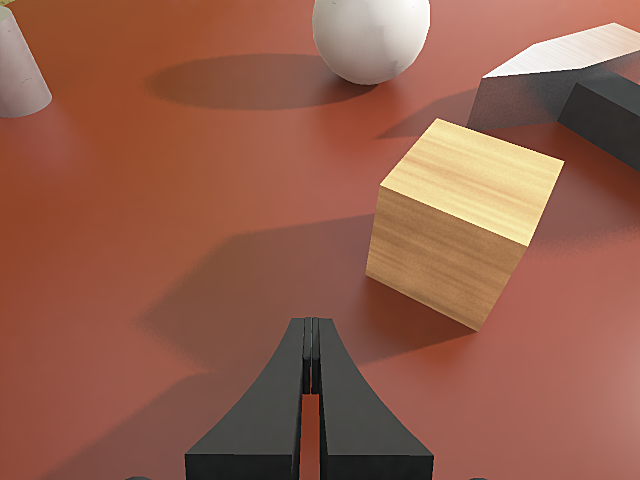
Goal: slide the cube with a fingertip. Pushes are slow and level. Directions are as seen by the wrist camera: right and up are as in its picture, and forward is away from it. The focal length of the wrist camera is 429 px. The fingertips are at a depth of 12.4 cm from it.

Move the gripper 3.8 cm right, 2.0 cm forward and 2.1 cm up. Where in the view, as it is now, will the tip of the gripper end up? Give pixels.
(425, 256)

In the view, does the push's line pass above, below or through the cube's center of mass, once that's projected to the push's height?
Through it

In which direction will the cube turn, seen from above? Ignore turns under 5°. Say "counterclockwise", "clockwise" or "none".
none

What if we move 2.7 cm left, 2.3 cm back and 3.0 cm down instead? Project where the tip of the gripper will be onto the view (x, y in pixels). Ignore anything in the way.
(196, 479)

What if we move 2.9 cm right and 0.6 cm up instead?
(411, 312)

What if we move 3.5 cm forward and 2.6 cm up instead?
(313, 242)
